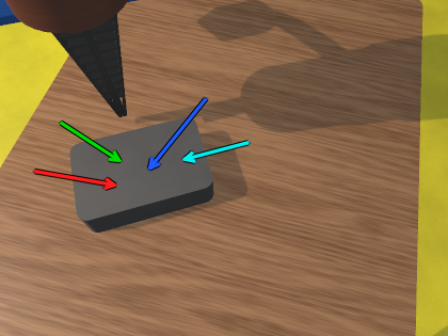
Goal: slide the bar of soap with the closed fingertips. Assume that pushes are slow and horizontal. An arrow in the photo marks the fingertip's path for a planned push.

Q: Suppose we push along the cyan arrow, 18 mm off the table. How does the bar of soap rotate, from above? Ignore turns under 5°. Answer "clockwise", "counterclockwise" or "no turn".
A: no turn
